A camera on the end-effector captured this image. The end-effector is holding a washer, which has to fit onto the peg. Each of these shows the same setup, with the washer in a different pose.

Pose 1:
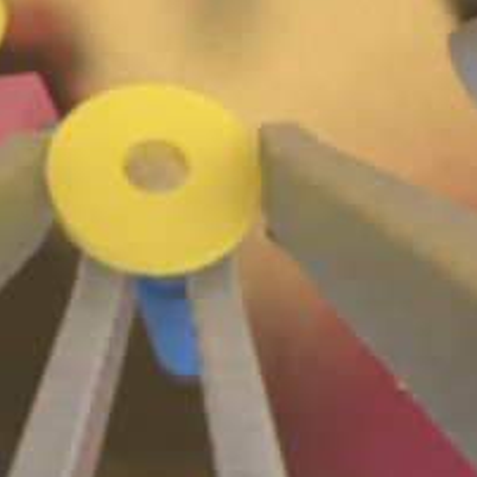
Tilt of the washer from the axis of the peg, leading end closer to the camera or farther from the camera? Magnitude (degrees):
closer, 3 degrees

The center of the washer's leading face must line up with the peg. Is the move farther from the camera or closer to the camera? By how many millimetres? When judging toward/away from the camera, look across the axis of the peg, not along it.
closer, 2.1 mm

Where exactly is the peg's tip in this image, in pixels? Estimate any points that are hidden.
x=156, y=199

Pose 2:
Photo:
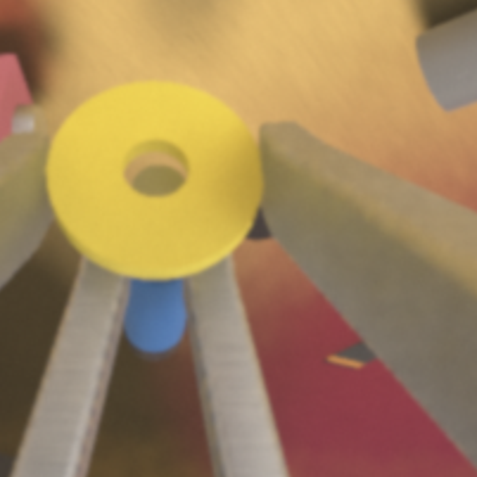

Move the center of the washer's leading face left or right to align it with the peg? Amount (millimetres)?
right, 0.9 mm

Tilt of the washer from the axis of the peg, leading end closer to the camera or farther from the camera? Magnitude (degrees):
closer, 2 degrees

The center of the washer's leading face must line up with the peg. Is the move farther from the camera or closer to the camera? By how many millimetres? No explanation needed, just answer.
farther, 1.9 mm

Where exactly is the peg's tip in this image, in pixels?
x=159, y=189

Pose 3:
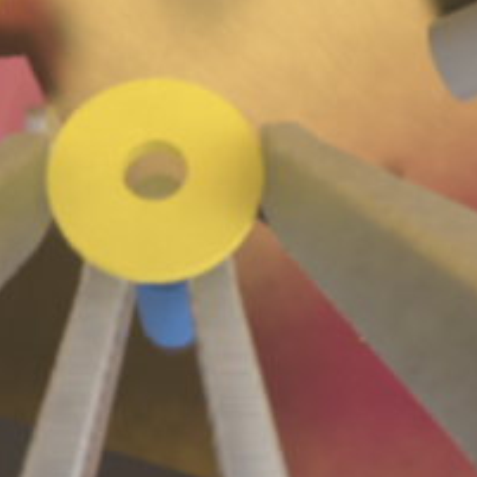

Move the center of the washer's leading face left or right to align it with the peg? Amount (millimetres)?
0.0 mm

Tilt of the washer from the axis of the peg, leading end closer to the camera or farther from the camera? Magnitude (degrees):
0 degrees

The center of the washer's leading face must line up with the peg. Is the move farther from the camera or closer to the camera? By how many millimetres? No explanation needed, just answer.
0.0 mm

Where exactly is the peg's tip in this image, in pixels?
x=158, y=199

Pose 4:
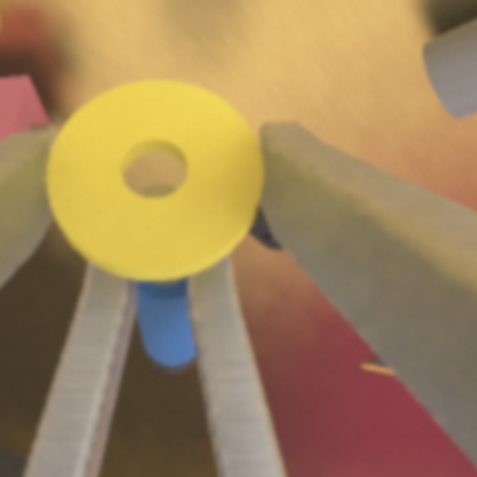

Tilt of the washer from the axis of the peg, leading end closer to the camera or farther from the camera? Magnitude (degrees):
0 degrees

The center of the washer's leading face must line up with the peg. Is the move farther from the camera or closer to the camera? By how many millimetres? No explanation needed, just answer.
closer, 0.1 mm

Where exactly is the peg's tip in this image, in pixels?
x=158, y=208

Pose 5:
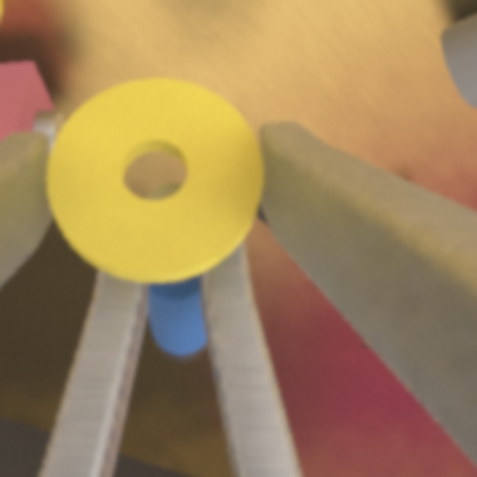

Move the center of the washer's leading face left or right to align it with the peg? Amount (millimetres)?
right, 2.6 mm

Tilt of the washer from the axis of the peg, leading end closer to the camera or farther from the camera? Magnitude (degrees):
0 degrees

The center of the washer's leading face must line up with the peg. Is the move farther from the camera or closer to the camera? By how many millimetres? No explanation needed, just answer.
closer, 2.6 mm

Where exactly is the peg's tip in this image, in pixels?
x=172, y=209

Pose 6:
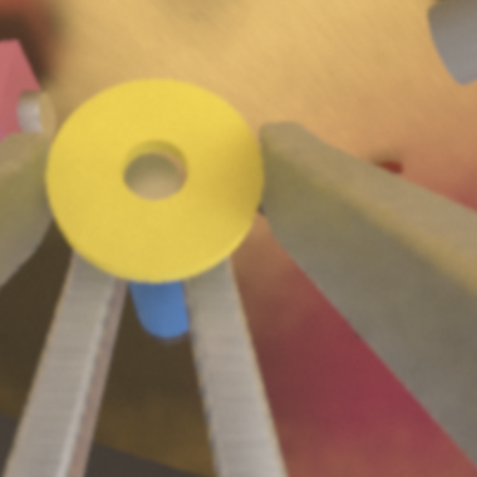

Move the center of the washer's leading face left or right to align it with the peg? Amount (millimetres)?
left, 0.9 mm

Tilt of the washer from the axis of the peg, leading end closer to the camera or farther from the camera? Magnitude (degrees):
closer, 1 degree

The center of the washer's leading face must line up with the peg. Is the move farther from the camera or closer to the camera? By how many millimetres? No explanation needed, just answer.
farther, 1.8 mm

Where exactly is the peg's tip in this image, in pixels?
x=150, y=179

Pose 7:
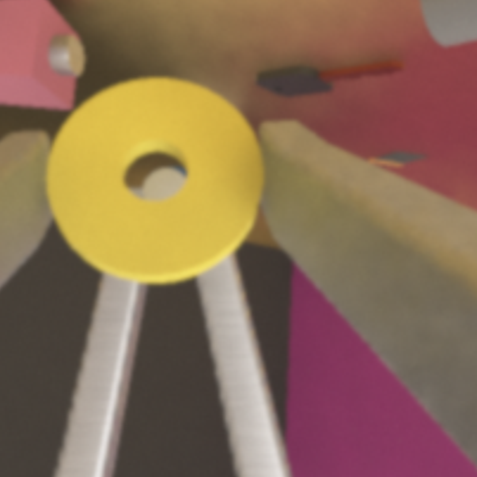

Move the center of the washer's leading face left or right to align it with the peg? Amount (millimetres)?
left, 1.4 mm

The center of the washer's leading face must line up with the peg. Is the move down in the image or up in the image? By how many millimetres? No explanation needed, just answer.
up, 0.4 mm

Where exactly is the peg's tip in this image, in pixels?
x=166, y=191

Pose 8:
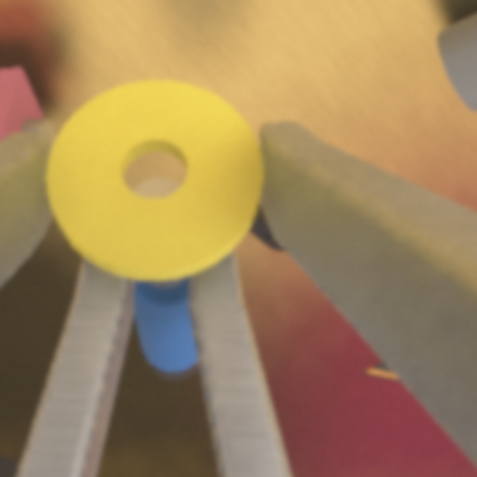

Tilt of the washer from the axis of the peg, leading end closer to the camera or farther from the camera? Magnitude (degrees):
0 degrees

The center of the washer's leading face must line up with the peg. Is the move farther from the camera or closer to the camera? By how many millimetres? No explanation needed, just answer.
closer, 3.8 mm

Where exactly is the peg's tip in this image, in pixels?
x=158, y=204
